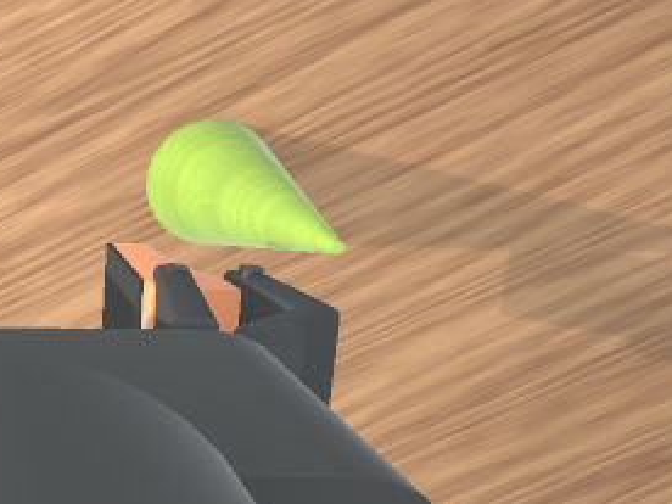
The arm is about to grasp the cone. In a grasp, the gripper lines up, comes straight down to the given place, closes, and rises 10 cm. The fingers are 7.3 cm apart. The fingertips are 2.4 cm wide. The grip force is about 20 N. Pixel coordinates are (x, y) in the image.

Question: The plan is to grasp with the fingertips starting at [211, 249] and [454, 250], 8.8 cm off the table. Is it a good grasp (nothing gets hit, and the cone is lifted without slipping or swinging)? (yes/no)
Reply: yes
